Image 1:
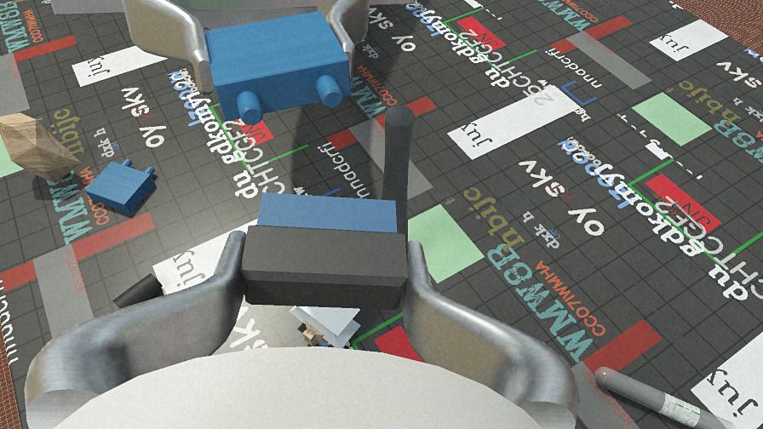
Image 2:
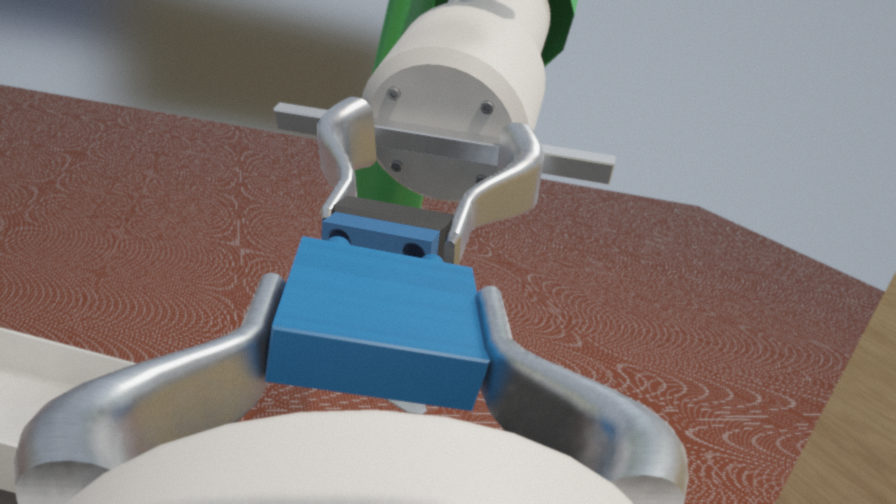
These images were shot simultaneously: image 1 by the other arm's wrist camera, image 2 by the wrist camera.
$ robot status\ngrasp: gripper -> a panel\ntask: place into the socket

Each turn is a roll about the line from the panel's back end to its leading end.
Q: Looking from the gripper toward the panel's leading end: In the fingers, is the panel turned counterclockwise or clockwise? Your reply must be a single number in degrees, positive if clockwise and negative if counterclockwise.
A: 8
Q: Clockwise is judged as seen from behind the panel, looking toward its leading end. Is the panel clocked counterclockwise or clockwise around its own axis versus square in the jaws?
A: clockwise
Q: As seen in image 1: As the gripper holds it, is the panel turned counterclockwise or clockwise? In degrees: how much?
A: counterclockwise, 8°
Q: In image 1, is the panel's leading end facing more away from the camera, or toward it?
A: toward
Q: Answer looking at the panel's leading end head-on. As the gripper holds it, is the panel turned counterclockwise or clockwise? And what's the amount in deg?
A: counterclockwise, 8°
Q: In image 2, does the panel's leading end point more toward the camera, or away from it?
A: away
